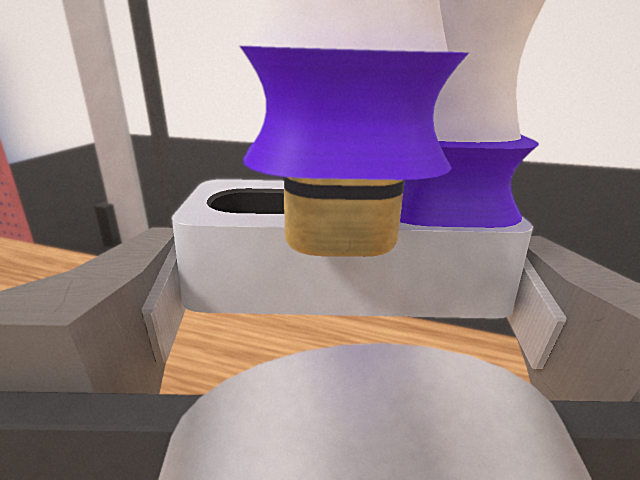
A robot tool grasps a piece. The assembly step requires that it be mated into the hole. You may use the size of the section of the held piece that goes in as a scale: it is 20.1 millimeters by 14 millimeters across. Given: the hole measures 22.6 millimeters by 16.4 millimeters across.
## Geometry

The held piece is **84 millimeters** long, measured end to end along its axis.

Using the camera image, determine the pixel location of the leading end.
[340, 240]
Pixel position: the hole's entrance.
[260, 200]
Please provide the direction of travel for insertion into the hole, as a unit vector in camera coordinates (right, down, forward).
[-0.03, 0.91, 0.40]
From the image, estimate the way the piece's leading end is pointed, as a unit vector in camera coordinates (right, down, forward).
[-0.03, 0.91, 0.41]
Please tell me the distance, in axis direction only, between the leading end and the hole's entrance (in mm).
1.0 mm
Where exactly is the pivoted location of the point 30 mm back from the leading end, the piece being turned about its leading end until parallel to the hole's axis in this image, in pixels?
[349, 60]
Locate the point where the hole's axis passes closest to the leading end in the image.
[260, 195]
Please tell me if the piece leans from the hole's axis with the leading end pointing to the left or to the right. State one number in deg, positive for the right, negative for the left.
0
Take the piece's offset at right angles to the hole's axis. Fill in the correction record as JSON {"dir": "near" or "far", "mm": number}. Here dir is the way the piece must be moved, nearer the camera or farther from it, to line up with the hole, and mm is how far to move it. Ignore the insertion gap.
{"dir": "far", "mm": 25.0}
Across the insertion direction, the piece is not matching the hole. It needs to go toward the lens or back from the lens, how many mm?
Back from the lens, 25.0 mm.
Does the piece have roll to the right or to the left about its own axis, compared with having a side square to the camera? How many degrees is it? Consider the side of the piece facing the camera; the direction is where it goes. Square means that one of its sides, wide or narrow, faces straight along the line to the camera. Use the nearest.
Right, 6°
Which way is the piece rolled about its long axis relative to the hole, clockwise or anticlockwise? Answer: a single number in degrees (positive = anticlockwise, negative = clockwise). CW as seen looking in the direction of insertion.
2
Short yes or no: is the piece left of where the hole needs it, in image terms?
No
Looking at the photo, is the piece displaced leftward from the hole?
No
